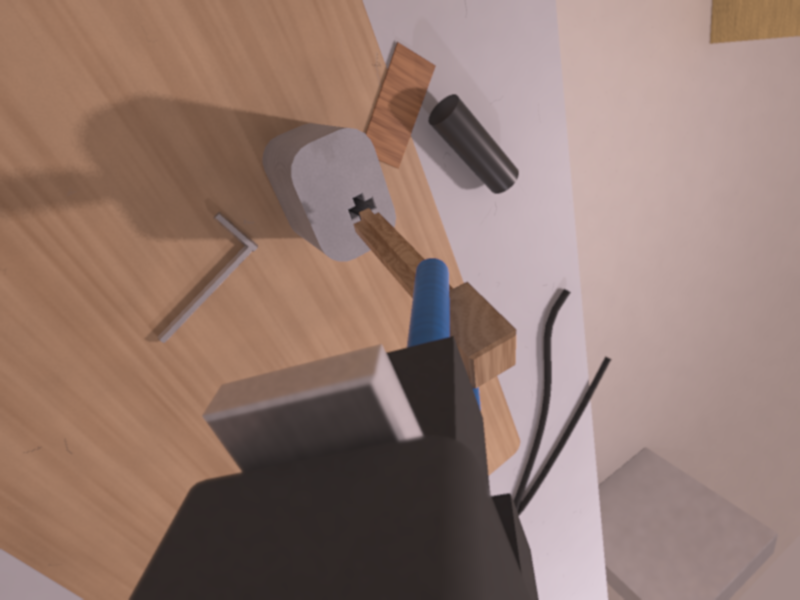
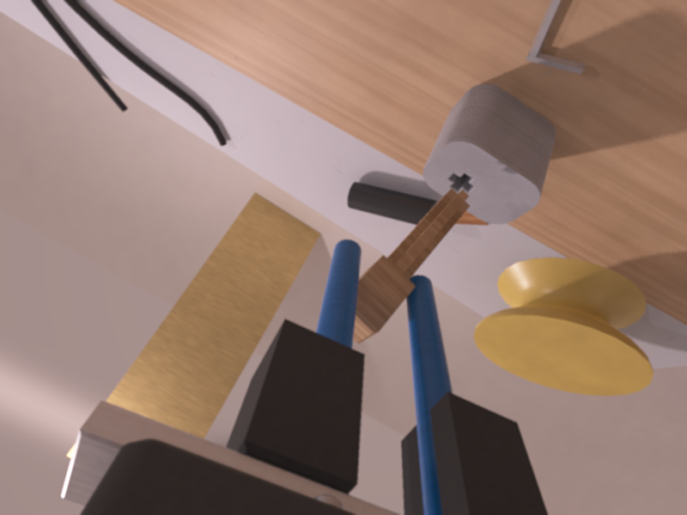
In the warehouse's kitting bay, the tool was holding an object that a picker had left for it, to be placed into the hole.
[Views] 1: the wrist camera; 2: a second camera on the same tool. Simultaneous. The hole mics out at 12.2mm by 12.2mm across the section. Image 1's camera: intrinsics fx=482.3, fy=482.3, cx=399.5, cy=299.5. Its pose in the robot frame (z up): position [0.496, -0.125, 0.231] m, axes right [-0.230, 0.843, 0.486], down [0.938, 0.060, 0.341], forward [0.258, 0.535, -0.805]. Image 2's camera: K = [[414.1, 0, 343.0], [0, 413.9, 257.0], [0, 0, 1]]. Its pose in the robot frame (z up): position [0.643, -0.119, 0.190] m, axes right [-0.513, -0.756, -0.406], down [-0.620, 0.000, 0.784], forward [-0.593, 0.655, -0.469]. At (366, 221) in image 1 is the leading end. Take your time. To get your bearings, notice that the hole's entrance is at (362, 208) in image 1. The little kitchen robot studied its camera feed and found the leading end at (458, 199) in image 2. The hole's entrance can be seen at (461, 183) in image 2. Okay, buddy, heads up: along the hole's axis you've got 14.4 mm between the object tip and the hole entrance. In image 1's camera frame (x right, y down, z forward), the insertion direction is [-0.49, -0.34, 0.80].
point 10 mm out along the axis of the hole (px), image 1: (372, 213)
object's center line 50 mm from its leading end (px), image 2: (402, 263)
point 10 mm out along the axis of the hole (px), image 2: (455, 197)
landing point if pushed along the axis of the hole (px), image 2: (466, 177)
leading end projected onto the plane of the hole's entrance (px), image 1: (352, 214)

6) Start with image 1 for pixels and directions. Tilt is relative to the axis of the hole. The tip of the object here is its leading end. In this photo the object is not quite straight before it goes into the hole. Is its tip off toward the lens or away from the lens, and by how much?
Toward the lens, 9°

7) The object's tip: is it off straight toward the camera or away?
Toward, by 9°.

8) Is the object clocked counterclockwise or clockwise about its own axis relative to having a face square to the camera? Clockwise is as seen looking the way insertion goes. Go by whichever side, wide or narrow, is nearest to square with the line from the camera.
clockwise

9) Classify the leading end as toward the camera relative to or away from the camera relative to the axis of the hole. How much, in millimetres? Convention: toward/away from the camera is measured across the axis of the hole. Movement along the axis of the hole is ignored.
toward, 3.1 mm

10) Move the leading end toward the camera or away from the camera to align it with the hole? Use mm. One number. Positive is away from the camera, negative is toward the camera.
3.1

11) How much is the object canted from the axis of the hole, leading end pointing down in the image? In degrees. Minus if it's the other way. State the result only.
-14

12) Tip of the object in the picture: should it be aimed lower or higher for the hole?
lower

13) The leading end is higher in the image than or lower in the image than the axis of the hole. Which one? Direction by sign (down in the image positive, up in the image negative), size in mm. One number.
4.0
